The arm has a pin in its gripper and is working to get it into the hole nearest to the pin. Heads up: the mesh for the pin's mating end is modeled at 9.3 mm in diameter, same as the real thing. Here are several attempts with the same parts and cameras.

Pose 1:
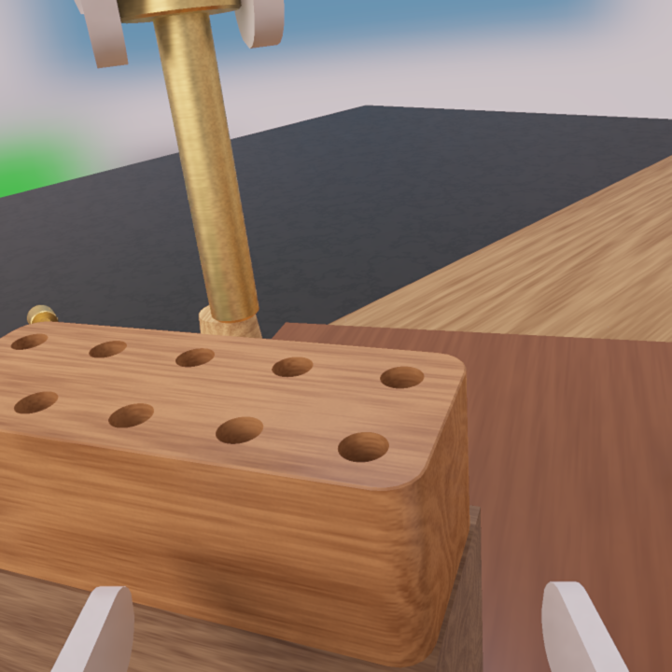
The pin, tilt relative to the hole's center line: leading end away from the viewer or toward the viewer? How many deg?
3 degrees toward
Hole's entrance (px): [239, 429]

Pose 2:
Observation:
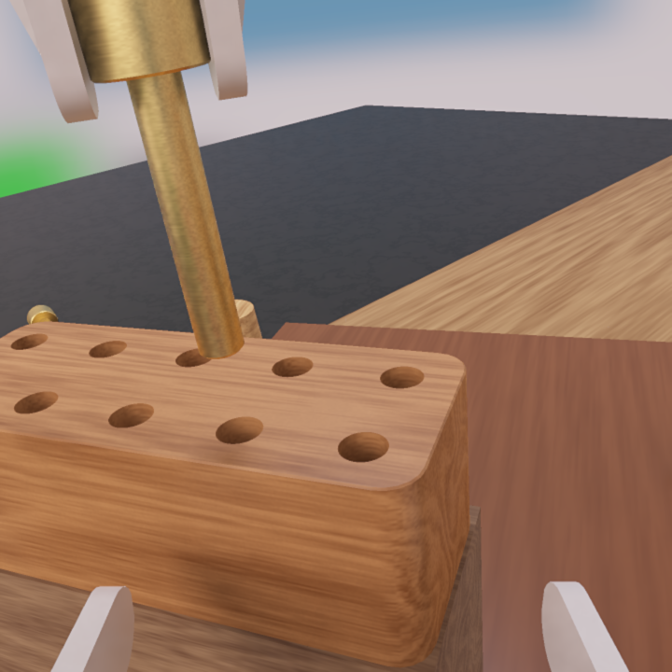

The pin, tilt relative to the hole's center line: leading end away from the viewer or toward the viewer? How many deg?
0 degrees
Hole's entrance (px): [239, 429]

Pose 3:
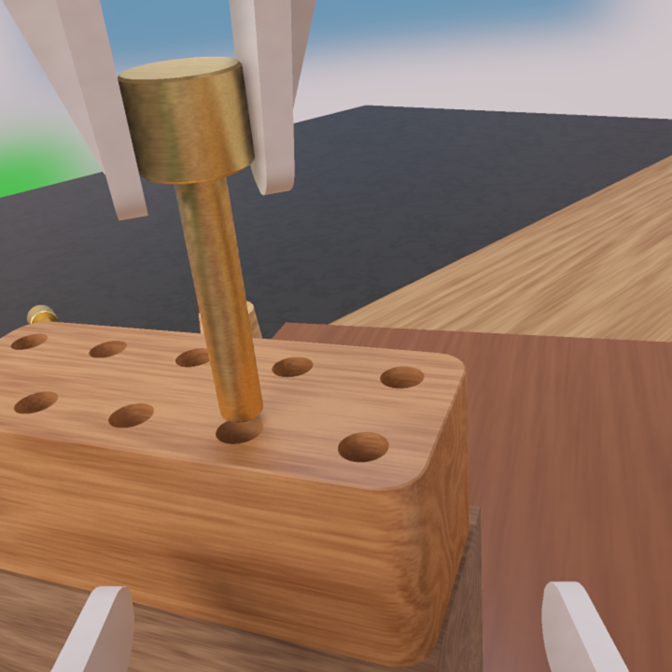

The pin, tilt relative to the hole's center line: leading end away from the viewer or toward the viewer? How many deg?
4 degrees away
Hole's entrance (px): [239, 429]

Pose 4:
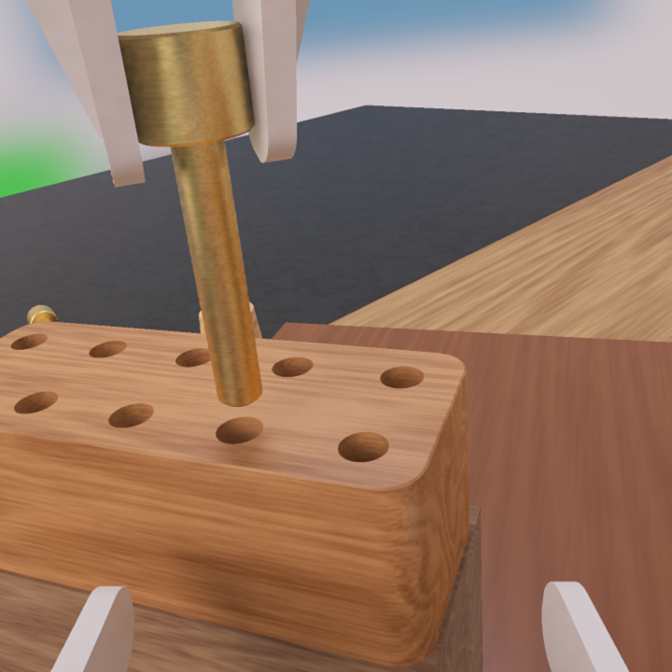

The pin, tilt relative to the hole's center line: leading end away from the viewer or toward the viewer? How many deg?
2 degrees away
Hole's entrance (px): [239, 429]

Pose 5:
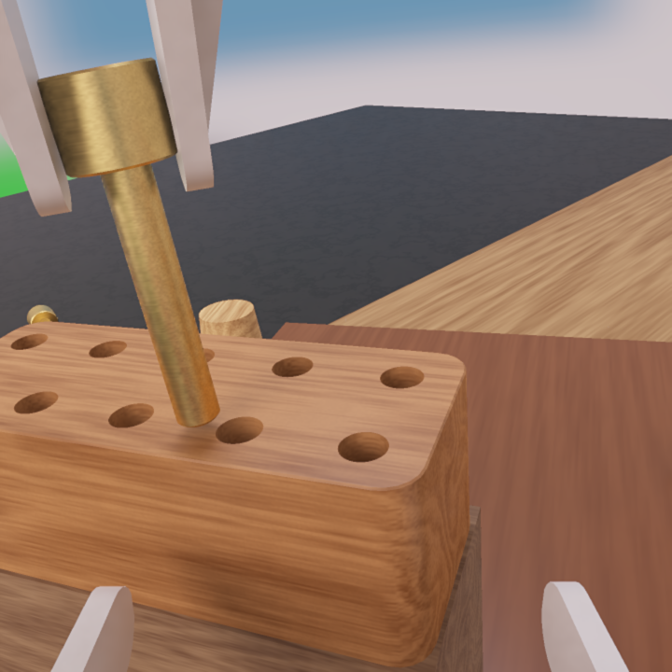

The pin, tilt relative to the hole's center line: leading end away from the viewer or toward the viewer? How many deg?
4 degrees toward
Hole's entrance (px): [239, 429]
